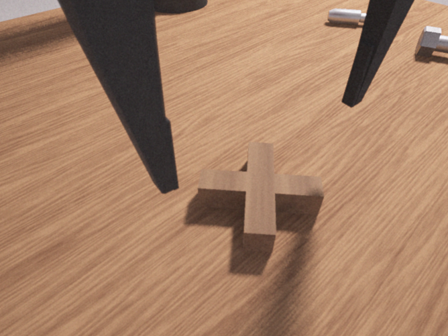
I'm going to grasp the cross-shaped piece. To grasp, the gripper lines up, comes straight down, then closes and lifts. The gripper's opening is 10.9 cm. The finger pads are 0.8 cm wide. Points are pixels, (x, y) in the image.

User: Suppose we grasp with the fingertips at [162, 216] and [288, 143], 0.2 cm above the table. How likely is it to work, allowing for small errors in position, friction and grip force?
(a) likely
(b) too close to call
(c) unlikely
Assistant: b
